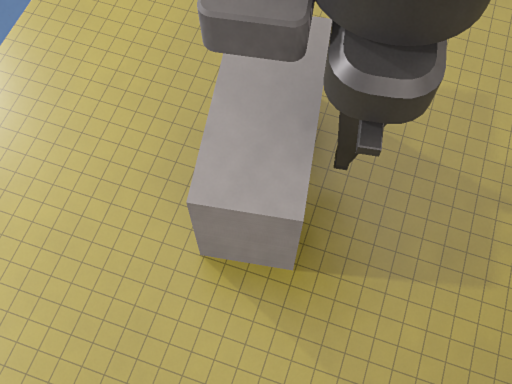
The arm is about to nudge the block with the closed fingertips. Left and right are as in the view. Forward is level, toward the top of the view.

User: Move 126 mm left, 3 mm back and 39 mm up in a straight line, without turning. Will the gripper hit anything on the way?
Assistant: Yes.
